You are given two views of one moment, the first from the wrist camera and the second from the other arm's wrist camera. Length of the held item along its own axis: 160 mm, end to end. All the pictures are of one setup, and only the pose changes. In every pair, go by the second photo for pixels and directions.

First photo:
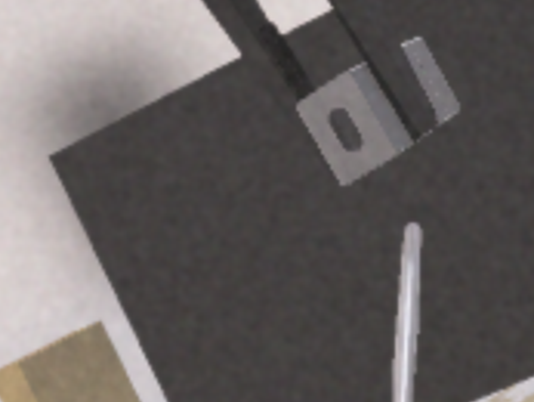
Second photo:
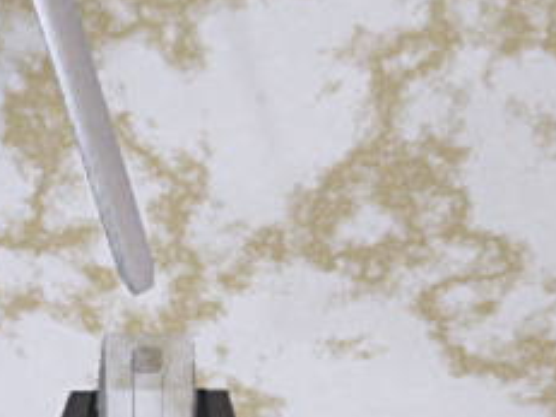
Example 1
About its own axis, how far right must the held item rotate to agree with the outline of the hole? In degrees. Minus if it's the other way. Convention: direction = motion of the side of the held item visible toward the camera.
39.4
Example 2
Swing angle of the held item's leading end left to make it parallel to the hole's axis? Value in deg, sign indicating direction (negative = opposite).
15.7
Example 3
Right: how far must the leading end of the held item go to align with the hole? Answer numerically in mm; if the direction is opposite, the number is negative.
0.3
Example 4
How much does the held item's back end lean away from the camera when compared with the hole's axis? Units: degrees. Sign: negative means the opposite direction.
9.1
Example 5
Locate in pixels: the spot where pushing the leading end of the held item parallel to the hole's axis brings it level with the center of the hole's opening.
(143, 293)

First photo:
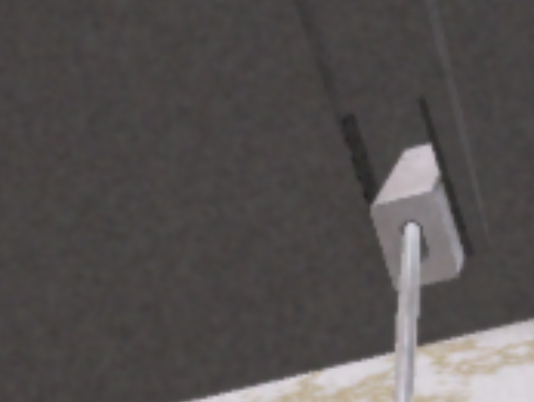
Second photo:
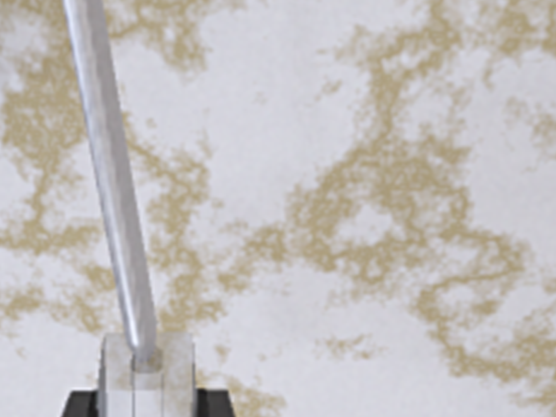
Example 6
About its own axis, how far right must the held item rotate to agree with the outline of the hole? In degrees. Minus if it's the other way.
17.0
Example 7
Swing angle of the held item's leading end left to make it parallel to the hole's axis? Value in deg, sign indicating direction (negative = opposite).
7.9
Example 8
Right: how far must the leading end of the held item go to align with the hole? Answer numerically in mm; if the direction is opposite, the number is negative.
0.2
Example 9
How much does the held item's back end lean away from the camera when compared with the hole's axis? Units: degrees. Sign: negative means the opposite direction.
0.3
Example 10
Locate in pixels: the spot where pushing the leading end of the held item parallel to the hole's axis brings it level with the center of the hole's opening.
(146, 364)
